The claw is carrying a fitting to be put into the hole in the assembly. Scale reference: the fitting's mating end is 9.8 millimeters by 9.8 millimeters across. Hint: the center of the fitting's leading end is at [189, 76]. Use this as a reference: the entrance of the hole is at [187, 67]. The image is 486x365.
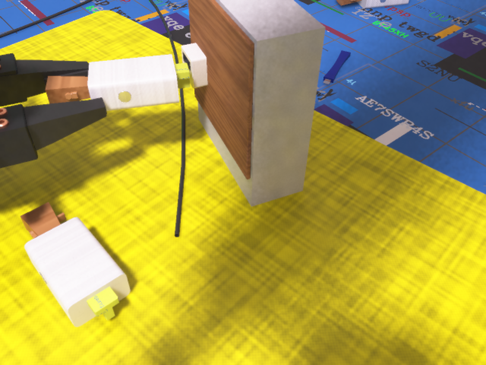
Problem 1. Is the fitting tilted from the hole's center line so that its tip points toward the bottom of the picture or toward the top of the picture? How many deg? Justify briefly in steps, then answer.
Tip at [189, 76]
50 mm back along its center line: [82, 87]
If it were straight, that would be at [84, 99]
The difference has a component of 11.2 px toward the top of the picture
At about 2.24 px/mm, that's 11.2 / 2.24 = 5.0 mm
Its back end leans asin(5.0 / 50) = 6° that way, so its tip points toward the bottom of the picture
Final answer: Down, 6°
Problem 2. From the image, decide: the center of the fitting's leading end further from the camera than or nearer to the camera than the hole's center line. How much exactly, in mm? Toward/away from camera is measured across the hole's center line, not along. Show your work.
Tip at [189, 76], hole at [187, 67]
Gap along the axis ≈ 1.9 mm
Pushed straight in, it lands at [192, 75]
Its miss has a component of 3.7 px nearer to the camera
Scale that way ≈ 0.49 px/mm
Offset = 3.7 / 0.49 = 7.6 mm
Final answer: Nearer, 7.6 mm
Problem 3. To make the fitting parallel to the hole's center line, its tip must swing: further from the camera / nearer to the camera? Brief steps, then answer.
If it were straight, the fitting would be seen about 76° from end-on
It's seen about 86° from end-on
Its back end leans 86 - 76 = 10° further from the camera, so its tip points nearer to the camera
Final answer: Further
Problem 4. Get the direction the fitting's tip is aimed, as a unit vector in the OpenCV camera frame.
[0.98, -0.14, 0.15]
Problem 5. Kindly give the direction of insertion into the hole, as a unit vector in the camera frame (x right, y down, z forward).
[0.92, -0.27, 0.29]
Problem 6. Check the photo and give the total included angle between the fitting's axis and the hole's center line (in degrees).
11°
